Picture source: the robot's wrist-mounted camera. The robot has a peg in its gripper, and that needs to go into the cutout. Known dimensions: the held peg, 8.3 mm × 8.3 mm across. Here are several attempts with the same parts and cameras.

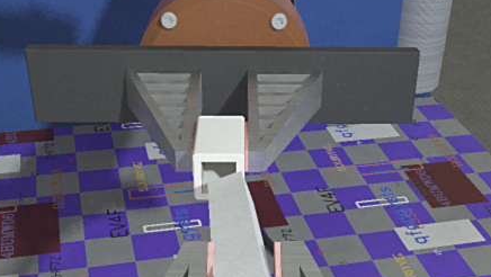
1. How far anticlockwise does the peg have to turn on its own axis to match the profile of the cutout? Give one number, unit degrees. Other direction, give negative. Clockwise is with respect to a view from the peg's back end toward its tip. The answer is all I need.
-19
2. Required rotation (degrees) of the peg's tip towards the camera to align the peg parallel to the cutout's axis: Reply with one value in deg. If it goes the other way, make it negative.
11
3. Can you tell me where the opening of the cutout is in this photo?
x=219, y=177
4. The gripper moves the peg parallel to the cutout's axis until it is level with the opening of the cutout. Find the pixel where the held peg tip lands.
x=231, y=176
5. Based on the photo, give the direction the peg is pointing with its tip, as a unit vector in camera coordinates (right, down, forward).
[-0.10, -0.34, 0.93]

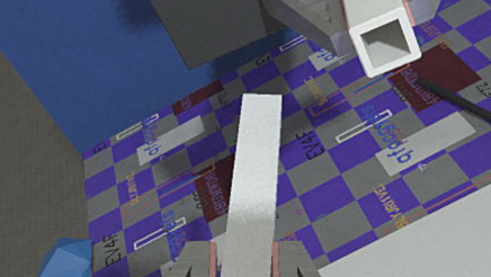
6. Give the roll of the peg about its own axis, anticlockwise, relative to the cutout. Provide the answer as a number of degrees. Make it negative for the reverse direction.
-26
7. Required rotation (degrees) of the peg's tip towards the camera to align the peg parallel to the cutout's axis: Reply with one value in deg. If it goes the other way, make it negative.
-7
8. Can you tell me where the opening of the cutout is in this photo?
x=385, y=44
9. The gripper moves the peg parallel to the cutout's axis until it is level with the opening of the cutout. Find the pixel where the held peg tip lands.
x=262, y=102
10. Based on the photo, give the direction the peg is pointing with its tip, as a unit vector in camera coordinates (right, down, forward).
[0.04, -0.71, 0.70]

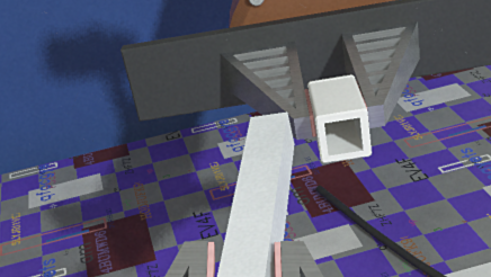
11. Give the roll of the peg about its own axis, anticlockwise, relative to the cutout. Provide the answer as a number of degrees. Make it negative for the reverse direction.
3
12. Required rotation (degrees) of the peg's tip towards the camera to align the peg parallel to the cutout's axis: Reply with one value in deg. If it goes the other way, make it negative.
-7
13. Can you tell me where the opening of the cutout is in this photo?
x=344, y=137
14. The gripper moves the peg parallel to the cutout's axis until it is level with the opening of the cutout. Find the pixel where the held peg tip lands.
x=271, y=115
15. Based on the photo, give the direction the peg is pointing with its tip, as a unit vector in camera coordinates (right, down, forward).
[0.08, -0.63, 0.77]

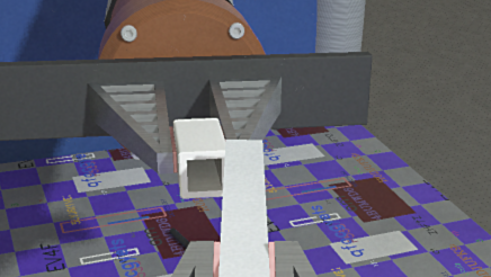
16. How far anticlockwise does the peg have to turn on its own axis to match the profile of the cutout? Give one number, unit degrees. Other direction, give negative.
0
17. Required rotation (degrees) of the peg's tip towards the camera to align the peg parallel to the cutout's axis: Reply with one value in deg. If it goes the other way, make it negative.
-1
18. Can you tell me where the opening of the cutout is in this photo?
x=204, y=175
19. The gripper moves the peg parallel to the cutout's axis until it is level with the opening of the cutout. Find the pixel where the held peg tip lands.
x=237, y=137
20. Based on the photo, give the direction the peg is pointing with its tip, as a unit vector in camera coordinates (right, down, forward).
[-0.03, -0.51, 0.86]

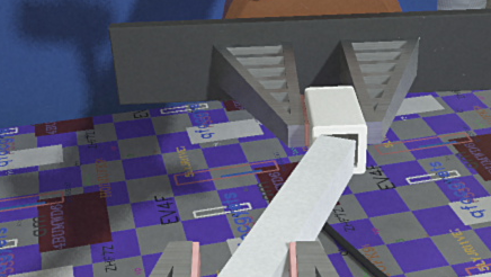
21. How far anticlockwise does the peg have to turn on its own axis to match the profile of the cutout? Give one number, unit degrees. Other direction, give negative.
3
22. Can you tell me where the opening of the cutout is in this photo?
x=339, y=151
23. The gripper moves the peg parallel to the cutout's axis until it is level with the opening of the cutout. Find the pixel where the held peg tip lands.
x=334, y=148
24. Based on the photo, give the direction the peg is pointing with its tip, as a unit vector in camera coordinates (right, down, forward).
[0.34, -0.52, 0.79]

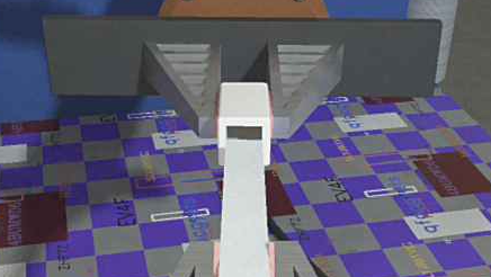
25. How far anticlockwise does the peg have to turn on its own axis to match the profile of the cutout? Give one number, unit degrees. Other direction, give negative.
0
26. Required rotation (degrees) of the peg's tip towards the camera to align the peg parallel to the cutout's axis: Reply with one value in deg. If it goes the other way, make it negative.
0
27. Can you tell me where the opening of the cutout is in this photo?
x=244, y=142
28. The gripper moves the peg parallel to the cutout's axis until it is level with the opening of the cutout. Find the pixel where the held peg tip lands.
x=244, y=142
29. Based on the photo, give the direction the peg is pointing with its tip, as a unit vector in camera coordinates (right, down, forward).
[-0.03, -0.51, 0.86]

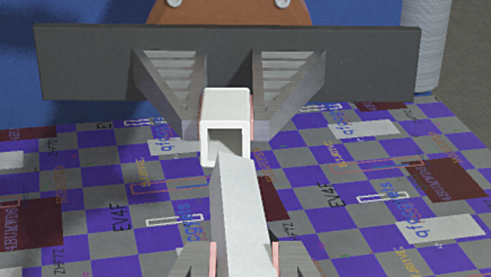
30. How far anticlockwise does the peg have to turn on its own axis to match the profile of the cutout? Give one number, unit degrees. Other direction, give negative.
16
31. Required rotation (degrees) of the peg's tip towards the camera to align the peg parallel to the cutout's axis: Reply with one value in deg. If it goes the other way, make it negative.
4
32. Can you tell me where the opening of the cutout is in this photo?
x=225, y=144
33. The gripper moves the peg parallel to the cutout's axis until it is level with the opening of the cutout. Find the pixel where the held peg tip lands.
x=231, y=146
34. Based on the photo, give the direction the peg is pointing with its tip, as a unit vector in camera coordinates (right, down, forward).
[-0.09, -0.44, 0.89]

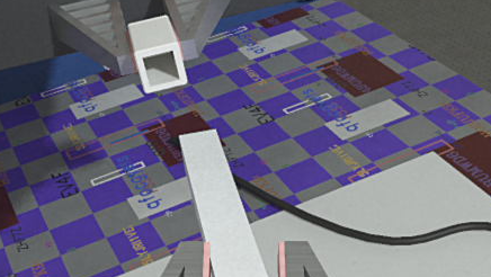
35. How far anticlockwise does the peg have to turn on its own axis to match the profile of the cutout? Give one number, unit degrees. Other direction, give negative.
4
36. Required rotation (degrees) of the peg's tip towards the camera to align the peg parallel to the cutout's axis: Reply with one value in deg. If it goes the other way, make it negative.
0
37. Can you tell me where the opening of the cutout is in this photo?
x=161, y=68
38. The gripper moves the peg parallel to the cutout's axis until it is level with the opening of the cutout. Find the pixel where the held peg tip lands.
x=174, y=72
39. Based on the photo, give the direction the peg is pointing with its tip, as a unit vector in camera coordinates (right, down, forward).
[-0.21, -0.55, 0.81]
